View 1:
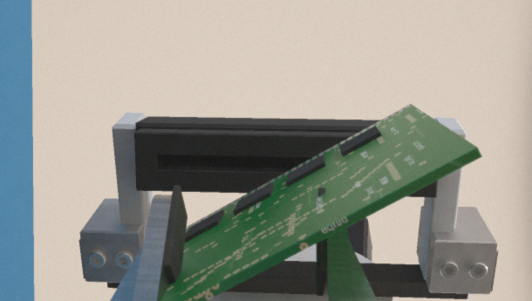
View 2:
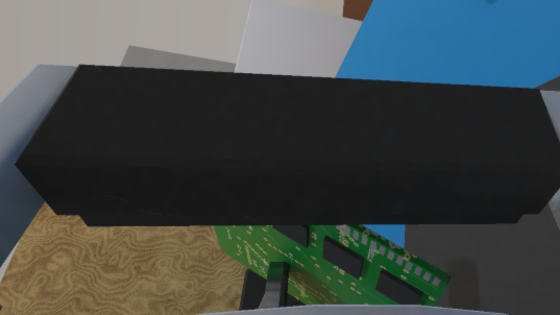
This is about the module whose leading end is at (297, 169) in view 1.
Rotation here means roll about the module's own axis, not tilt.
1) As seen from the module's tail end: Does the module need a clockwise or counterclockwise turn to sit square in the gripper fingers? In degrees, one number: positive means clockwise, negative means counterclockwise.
+30
